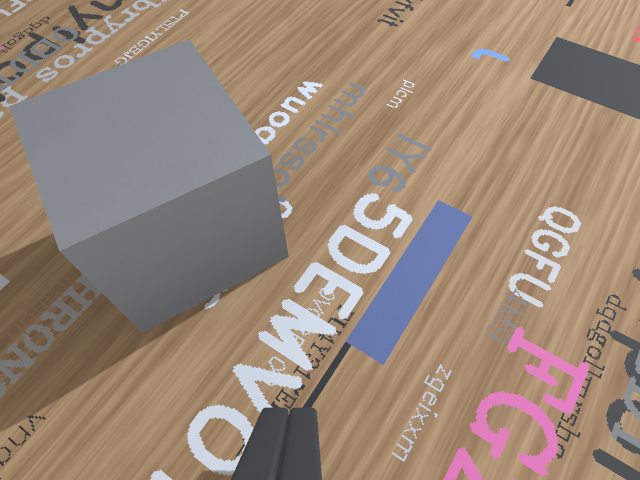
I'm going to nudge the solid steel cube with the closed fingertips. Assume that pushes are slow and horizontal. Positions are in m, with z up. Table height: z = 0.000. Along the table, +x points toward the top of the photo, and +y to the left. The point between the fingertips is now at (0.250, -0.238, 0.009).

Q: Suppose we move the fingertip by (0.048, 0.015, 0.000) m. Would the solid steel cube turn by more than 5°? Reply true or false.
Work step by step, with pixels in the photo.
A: The push goes from (289, 428) to (242, 240).
In the photo, it goes mostly up.
The center of mass is at (165, 190). Projected to the push's height, it's at (180, 219).
The push's line passes right of the center of mass.
Pushing up, right of the center of mass, turns it counterclockwise.
Answer: true
